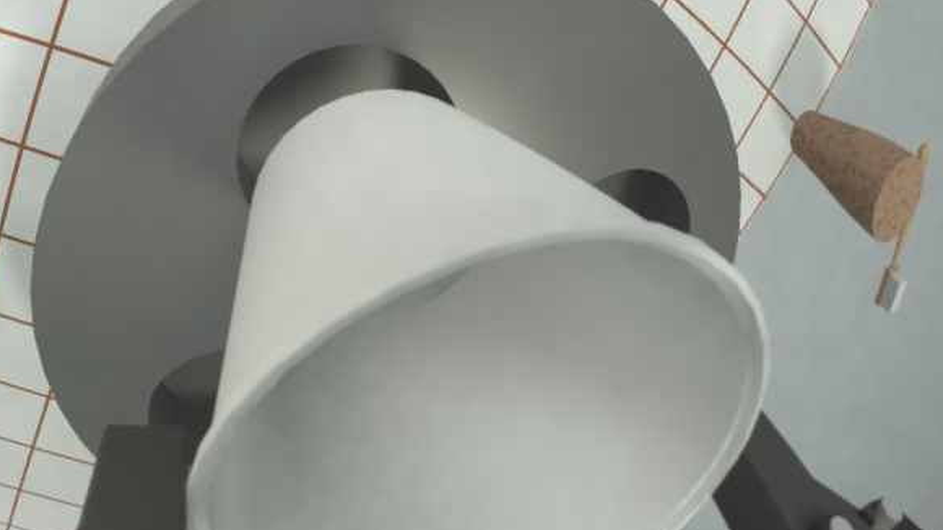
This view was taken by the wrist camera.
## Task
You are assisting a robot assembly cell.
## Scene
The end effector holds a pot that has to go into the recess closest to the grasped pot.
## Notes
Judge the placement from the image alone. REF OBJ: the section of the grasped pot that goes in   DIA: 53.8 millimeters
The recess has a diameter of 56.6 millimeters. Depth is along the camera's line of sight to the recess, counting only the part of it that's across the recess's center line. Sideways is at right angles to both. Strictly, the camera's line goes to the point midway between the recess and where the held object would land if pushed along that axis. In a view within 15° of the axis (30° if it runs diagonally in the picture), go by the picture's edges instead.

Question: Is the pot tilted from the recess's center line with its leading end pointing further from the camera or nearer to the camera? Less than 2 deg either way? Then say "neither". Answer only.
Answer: neither
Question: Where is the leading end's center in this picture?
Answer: [380, 214]
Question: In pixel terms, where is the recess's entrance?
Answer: [353, 158]
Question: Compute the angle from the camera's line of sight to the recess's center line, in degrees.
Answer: 26.1
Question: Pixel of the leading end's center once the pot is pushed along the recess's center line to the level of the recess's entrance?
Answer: [354, 162]
